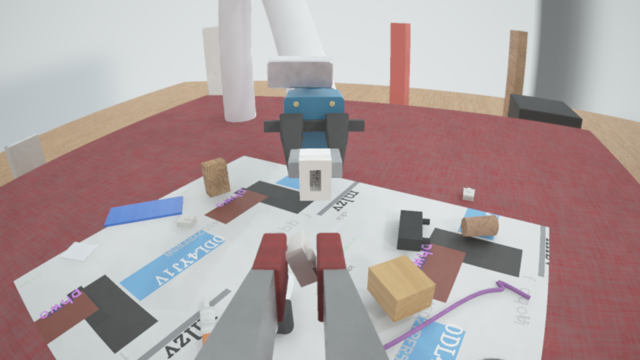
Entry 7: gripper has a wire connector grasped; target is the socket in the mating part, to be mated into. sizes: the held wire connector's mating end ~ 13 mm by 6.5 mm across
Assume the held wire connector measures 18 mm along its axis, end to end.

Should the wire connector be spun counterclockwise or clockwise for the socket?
Clockwise
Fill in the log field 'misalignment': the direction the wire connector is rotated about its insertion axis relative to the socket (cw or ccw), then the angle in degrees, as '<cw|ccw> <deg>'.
ccw 24
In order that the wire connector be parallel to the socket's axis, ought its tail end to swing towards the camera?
No
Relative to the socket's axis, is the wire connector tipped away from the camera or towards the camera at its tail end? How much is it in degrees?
8° towards
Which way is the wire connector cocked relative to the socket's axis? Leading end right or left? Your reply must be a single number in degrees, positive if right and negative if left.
0
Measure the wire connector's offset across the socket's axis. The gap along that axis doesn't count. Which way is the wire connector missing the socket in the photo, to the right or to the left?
It's missing it to the left.
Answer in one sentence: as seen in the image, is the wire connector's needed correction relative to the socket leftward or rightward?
Its needed correction is rightward.
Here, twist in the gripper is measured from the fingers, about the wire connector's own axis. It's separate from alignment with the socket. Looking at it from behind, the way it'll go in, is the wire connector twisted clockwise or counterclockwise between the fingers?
counterclockwise
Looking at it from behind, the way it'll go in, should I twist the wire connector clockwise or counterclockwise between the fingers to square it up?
clockwise
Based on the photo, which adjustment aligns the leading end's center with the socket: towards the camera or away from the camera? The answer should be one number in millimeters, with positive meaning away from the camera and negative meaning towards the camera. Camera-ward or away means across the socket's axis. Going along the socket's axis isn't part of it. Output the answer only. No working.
-0.2
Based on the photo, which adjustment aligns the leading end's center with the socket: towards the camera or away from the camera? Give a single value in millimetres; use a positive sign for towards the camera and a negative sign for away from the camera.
0.2
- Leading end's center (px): (302, 246)
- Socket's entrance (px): (315, 180)
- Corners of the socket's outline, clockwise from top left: (309, 170), (321, 170), (321, 191), (309, 191)
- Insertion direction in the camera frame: [-0.02, -0.37, 0.93]
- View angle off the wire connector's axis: 24°
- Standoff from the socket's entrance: 69.9 mm
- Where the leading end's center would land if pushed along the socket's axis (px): (305, 181)
